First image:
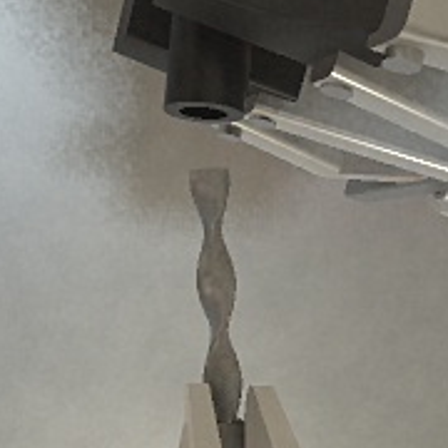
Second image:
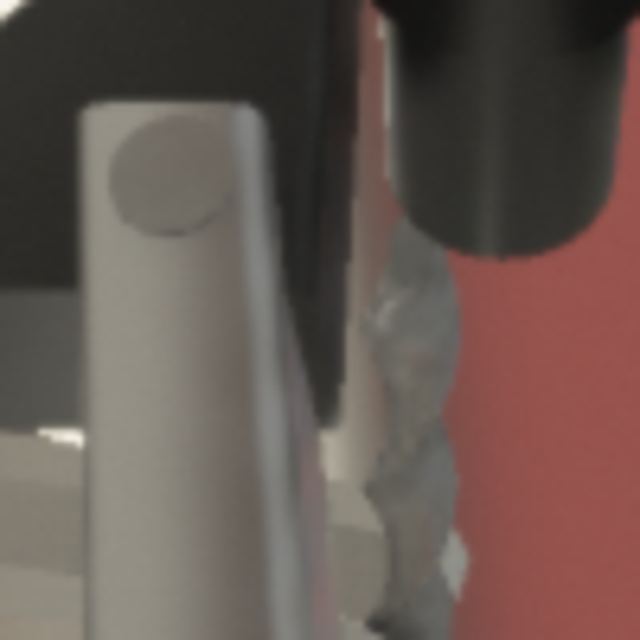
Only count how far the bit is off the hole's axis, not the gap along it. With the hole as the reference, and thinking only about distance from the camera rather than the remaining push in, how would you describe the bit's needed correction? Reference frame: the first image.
Further from the camera
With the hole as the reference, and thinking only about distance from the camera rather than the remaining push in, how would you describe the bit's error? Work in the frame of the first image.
Closer to the camera than the target
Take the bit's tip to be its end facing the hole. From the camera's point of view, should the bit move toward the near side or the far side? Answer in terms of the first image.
Toward the far side.
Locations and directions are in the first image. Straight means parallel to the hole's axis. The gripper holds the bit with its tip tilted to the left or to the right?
The tip is tilted to the left.
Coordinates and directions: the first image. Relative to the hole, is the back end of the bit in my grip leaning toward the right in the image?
Yes
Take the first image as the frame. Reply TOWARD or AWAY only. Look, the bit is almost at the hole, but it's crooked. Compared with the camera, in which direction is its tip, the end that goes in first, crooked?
TOWARD
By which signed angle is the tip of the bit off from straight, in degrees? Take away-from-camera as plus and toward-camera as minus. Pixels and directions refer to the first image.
-3.0°
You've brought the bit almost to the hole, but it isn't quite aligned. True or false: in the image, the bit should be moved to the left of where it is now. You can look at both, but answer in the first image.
True
